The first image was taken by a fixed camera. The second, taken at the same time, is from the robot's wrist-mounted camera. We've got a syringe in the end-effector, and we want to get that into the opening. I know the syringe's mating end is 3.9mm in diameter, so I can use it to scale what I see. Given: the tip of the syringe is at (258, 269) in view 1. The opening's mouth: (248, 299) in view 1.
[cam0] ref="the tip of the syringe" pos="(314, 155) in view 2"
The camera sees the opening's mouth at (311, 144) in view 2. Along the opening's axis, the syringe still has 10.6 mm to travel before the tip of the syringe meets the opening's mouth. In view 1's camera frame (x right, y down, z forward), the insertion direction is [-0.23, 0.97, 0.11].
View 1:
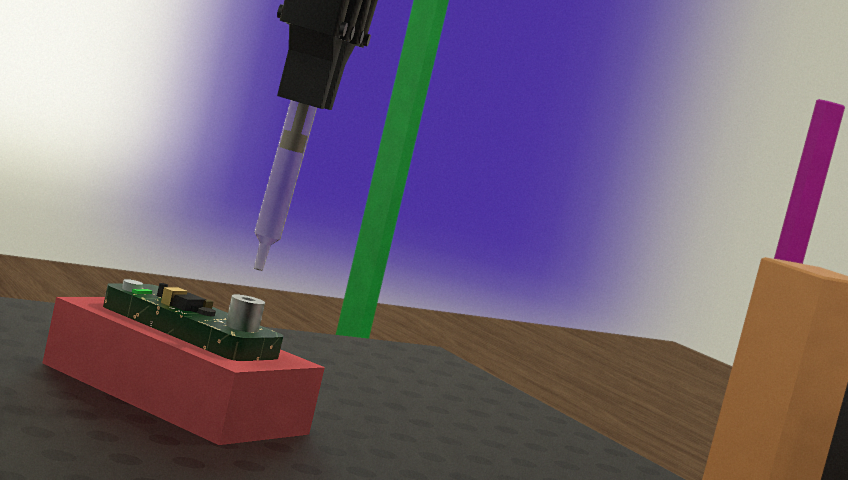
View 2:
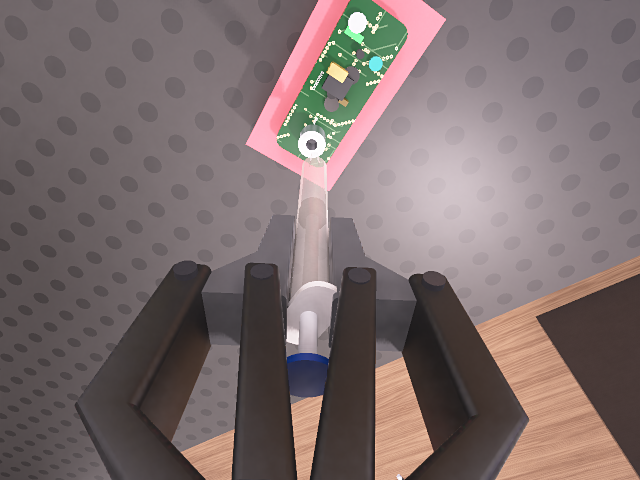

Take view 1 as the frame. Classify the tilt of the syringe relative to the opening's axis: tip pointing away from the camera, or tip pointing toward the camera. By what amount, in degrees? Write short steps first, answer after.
If it were straight, the syringe would be seen about 81° from end-on
It's seen about 82° from end-on
Its rear end leans 82 - 81 = 1° away from the camera, so its tip points toward the camera
Answer: toward, 1°
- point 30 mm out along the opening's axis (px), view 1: (267, 215)
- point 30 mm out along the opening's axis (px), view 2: (308, 171)
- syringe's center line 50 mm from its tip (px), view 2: (312, 221)
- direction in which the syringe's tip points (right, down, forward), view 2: [0.00, -0.58, 0.82]
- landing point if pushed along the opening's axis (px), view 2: (315, 146)
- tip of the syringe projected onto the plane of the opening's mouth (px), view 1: (251, 299)
